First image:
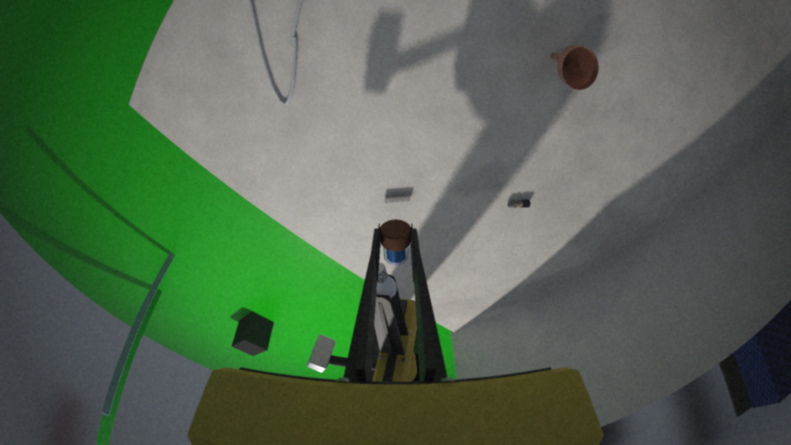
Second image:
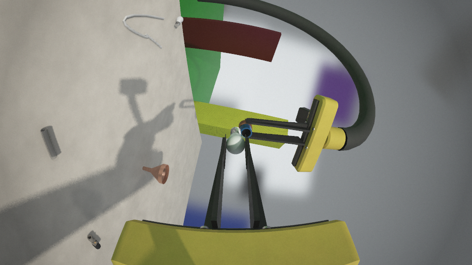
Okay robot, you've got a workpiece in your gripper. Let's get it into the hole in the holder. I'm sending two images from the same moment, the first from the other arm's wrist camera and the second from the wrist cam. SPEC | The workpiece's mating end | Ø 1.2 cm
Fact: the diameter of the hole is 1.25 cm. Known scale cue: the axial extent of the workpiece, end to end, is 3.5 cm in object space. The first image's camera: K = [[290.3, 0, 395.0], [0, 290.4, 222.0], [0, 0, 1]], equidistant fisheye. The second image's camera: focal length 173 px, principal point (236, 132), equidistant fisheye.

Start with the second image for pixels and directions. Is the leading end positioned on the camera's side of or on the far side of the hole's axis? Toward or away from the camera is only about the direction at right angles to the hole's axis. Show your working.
The second image: leading end at (235, 130), hole at (246, 133)
The first image: leading end at (377, 267), hole at (396, 256)
Let g be the gap along the axis, d the offset away from the second image's camera, and s the offset to the right in the second image
s ≈ -12.8 mm
In the second image it looks -4.6 mm out along the axis: 0.45 g + 0.89 d + 0.05 s = -4.6
In the first image it looks 8.5 mm out along the axis: 0.72 g + 0.21 d + 0.67 s = 8.5
Solving: g = 29.3 mm, d = -19.3 mm
Answer: Camera's side
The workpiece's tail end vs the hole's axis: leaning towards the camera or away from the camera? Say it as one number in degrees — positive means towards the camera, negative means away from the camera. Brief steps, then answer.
If it were straight, the workpiece would be seen about 26° from end-on
It's seen about 36° from end-on
Its tail end leans 36 - 26 = 10° away from the camera, so its leading end points towards the camera
Answer: -10
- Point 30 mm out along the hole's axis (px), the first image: (397, 285)
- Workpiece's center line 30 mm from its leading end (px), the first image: (386, 291)
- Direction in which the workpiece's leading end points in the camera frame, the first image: [-0.19, -0.78, -0.59]
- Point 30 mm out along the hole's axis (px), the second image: (247, 144)
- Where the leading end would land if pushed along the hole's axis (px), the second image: (235, 120)
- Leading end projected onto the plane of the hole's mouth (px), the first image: (374, 239)
